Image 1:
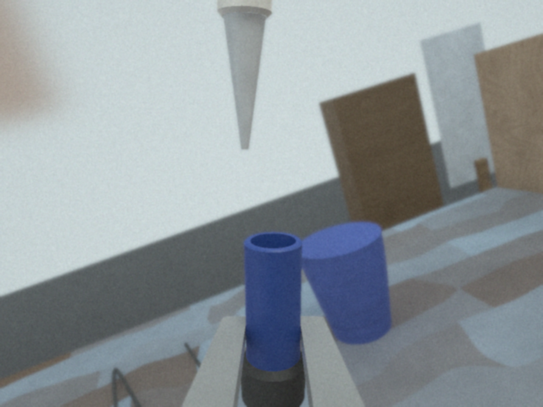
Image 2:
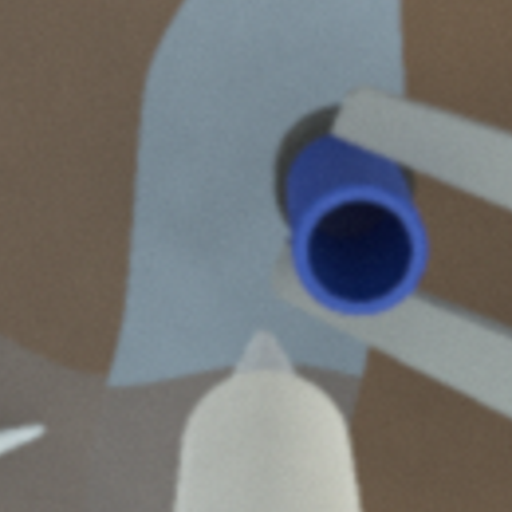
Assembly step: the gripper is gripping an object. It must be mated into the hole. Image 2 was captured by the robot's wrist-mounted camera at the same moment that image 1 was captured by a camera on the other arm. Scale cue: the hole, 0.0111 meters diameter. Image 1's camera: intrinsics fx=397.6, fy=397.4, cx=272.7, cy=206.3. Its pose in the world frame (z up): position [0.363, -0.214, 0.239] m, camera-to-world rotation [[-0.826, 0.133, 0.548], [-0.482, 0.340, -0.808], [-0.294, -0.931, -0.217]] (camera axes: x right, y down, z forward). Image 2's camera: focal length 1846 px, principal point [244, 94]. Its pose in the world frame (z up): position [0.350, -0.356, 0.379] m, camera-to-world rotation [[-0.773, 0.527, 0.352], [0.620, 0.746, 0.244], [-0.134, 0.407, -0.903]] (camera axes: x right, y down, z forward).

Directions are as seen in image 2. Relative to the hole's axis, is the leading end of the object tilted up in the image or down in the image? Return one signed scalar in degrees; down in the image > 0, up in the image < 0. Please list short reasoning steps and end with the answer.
Leading end at [263, 341]
30 mm back along its center line: [265, 446]
If it were straight, that would be at [265, 452]
The difference has a component of 5.8 px up in the image
At about 12.46 px/mm, that's 5.8 / 12.46 = 0.5 mm
Its rear end leans asin(0.5 / 30) = 1° that way, so its leading end points down in the image
Answer: 1
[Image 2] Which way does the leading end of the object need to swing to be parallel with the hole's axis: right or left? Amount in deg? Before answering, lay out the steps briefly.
Leading end at [263, 341]
30 mm back along its center line: [265, 446]
If it were straight, that would be at [265, 452]
The difference has a component of 0.3 px right
At about 13.0 px/mm, that's 0.3 / 13.0 = 0.0 mm
Its rear end leans asin(0.0 / 30) = 0° that way
Answer: 0°
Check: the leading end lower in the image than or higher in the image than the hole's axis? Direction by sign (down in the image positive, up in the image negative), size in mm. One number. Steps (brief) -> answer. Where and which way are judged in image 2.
Leading end at [263, 341], hole at [359, 251]
Gap along the axis ≈ 21.1 mm
Pushed straight in, it lands at [262, 283]
Its miss has a component of 32.2 px down in the image
Scale that way ≈ 9.35 px/mm
Offset = 32.2 / 9.35 = 3.4 mm
Answer: 3.4
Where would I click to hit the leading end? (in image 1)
[244, 149]
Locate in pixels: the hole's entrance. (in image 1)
[273, 240]
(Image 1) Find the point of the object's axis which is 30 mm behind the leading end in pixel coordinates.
[244, 18]
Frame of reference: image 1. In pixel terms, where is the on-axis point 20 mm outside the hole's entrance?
[273, 157]
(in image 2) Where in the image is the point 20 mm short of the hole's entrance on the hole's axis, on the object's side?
[371, 302]
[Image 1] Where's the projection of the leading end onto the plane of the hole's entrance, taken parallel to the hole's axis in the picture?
[246, 230]
